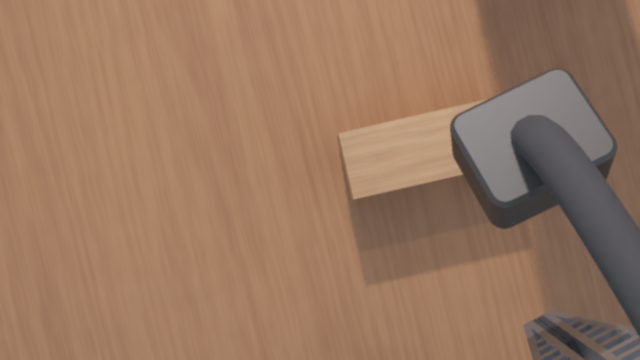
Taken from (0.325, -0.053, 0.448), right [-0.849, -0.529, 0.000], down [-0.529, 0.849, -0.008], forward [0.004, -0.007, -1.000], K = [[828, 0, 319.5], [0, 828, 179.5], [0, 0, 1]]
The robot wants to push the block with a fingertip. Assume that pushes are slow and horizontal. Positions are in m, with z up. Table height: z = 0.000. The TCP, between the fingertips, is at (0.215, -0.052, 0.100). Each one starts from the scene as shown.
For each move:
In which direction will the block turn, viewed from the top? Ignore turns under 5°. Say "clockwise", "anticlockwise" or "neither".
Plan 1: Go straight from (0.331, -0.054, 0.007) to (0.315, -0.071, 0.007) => neither
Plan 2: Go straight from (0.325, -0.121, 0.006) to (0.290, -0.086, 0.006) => anticlockwise
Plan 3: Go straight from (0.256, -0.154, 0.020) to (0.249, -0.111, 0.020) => clockwise
